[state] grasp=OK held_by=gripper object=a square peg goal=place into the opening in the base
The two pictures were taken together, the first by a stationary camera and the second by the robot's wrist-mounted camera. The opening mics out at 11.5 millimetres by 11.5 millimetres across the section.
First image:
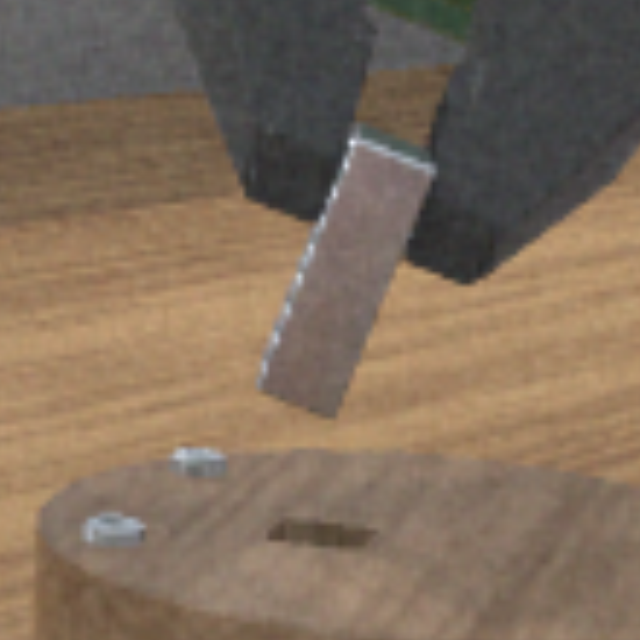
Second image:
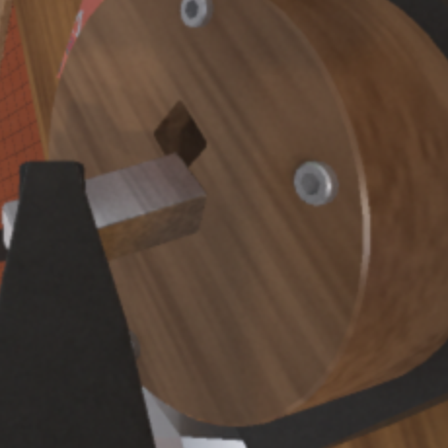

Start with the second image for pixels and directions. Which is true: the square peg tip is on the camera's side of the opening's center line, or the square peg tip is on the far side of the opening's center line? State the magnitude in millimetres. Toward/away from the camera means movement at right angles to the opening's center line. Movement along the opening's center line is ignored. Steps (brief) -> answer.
The second image: tip at x=189, y=191, opening at x=179, y=138
The first image: tip at x=294, y=396, opening at x=321, y=534
Let g be the gap along the axis, d the offset away from the second image's camera, and s the offset downward in the second image
s ≈ 9.8 mm
In the second image it looks -0.7 mm out along the axis: 0.76 g + 0.65 d - 0.03 s = -0.7
In the first image it looks 16.1 mm out along the axis: 0.97 g - 0.16 d + 0.17 s = 16.1
Solving: g = 12.4 mm, d = -15.1 mm
So: camera's side, 15.1 mm

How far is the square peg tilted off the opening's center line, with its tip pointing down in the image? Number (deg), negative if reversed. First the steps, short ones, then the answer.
Tip at x=189, y=191
10 mm back along its center line: x=136, y=208
If it were straight, that would be at x=142, y=198
The difference has a component of 9.8 px down in the image
At about 6.08 px/mm, that's 9.8 / 6.08 = 1.6 mm
Its rear end leans asin(1.6 / 10) = 9° that way, so its tip points up in the image
So: -9

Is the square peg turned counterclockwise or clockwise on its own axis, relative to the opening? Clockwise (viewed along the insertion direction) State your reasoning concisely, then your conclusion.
Across its tip, its midline runs from x=175, y=173 to x=203, y=211
Matched to the opening, that would run from x=176, y=169 to x=202, y=214
So it's rolled about 12° counterclockwise
So: counterclockwise

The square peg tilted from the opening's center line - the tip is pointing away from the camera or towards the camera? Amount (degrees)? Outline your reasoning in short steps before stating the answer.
If it were straight, the square peg would be seen about 49° from end-on
It's seen about 65° from end-on
Its rear end leans 65 - 49 = 16° away from the camera, so its tip points towards the camera
So: towards, 16°

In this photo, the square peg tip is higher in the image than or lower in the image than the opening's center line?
lower

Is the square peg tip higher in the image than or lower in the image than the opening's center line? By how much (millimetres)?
lower, 9.8 mm

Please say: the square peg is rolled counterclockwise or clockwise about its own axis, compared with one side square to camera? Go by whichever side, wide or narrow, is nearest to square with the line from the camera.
counterclockwise

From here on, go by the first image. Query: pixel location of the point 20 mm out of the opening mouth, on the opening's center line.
x=334, y=363

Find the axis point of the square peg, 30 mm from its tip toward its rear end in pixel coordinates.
x=389, y=160

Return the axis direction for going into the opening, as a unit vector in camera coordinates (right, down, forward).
[-0.07, 0.92, 0.38]

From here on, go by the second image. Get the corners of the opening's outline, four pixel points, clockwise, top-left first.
x=180, y=97, x=208, y=144, x=178, y=179, x=152, y=133

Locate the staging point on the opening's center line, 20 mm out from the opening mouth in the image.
x=95, y=146

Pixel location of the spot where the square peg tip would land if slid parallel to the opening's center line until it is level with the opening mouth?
x=243, y=184

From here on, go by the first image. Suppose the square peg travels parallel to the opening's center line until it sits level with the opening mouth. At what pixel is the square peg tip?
x=287, y=497

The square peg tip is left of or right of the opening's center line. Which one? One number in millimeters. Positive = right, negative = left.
-4.4

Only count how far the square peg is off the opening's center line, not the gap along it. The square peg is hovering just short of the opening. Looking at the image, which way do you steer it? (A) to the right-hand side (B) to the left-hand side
A

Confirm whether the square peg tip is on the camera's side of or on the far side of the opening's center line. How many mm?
far side, 17.3 mm

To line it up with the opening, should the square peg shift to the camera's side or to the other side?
the camera's side
